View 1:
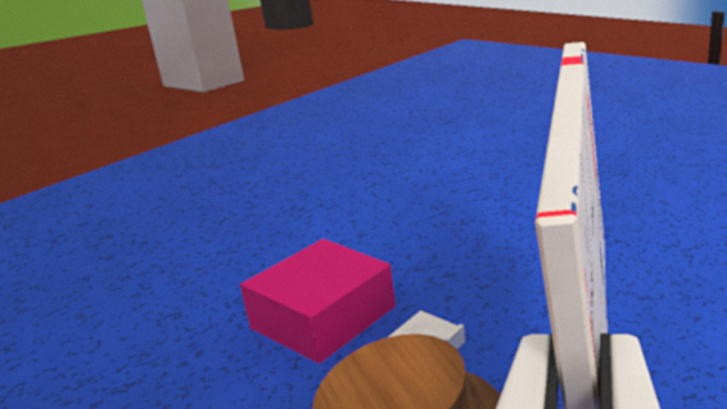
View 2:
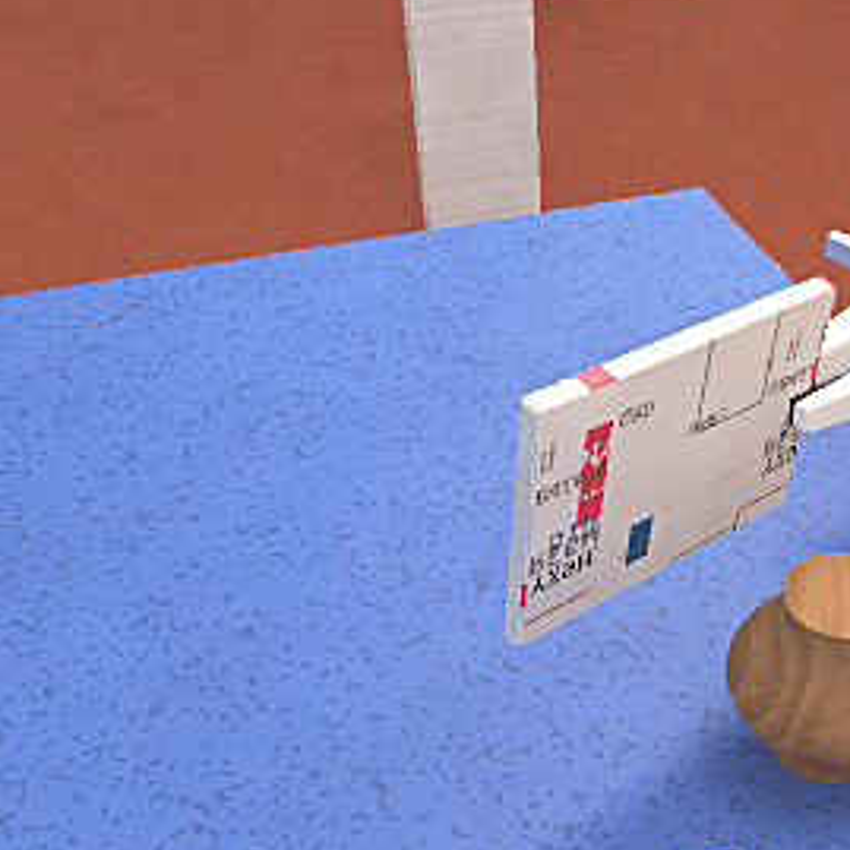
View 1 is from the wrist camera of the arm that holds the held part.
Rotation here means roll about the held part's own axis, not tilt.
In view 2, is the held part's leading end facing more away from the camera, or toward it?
toward
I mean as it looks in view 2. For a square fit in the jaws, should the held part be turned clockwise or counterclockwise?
counterclockwise
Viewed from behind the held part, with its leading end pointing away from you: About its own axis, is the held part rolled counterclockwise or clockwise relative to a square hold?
counterclockwise
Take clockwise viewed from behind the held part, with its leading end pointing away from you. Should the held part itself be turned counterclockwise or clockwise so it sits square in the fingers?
clockwise
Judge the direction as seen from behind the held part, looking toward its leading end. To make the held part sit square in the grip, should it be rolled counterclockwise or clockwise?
clockwise
